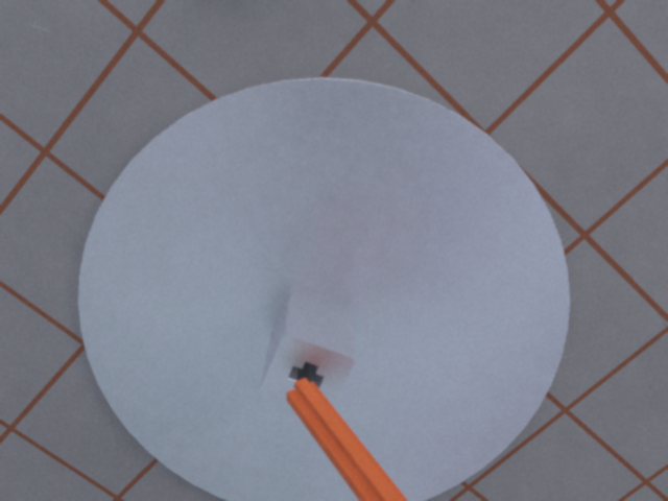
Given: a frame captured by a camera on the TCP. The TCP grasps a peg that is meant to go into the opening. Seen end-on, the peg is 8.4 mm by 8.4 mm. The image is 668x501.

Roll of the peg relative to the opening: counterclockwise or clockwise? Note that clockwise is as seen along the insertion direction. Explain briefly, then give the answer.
Across its tip, its midline runs from [286, 396] to [313, 385]
Matched to the opening, that would run from [287, 391] to [311, 390]
So it's rolled about 22° counterclockwise
Answer: Counterclockwise

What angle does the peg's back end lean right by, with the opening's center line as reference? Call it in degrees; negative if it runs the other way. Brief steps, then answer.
Tip at [299, 390]
30 mm back along its center line: [359, 469]
If it were straight, that would be at [292, 464]
The difference has a component of 68.2 px right
At about 4.21 px/mm, that's 68.2 / 4.21 = 16.2 mm
Its back end leans asin(16.2 / 30) = 33° that way, so its tip points left
Answer: 33

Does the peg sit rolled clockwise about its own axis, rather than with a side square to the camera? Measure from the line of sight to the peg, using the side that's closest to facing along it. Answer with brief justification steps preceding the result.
Across its tip, its midline runs from [286, 396] to [313, 385]
Square to the camera, that would run from [287, 400] to [311, 381]
So it's rolled about 27° clockwise
Answer: Yes

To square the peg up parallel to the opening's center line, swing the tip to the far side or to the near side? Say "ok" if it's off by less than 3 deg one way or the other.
Far side

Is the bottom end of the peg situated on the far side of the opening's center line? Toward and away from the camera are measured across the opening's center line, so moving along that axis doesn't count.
Yes

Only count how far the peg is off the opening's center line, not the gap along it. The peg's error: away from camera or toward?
Away from the camera.
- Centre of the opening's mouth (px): [306, 377]
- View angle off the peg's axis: 52 deg
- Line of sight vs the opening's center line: 33 deg
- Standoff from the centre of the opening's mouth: 5.8 mm
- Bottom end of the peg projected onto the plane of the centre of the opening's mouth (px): [300, 379]
